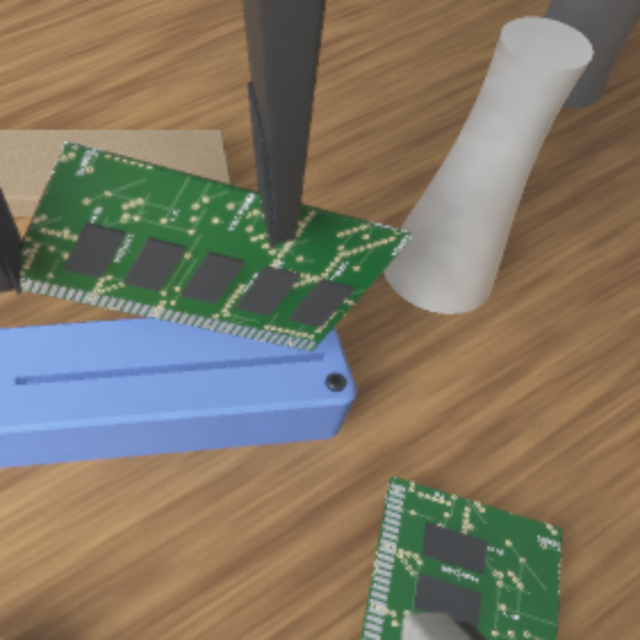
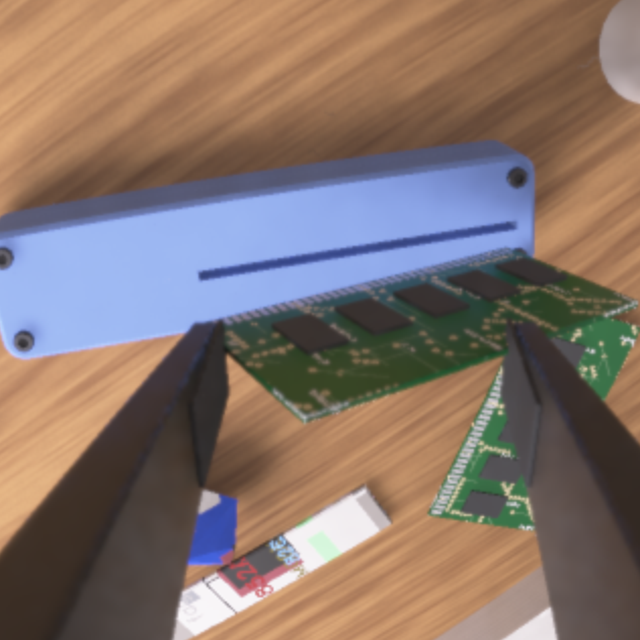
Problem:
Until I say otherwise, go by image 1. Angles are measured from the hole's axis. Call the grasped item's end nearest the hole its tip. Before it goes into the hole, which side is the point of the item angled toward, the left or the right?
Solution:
It's angled toward the left.
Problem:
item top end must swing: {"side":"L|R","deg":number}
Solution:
{"side":"L","deg":18}
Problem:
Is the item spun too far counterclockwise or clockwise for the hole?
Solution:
Clockwise
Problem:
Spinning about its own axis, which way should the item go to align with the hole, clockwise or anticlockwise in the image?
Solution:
It should go anticlockwise.
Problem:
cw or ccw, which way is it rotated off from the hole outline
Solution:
cw
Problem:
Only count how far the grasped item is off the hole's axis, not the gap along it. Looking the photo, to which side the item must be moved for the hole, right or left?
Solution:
Right
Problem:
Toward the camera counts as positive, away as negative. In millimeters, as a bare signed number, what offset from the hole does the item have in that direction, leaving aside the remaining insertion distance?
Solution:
1.1
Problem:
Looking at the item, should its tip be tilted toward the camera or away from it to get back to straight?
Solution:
away
